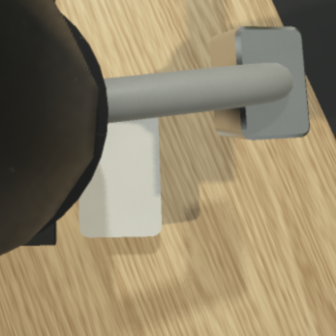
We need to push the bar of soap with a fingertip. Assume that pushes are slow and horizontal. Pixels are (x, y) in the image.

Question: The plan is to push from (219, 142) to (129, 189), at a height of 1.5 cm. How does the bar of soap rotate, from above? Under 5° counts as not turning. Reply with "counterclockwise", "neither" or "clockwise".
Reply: clockwise
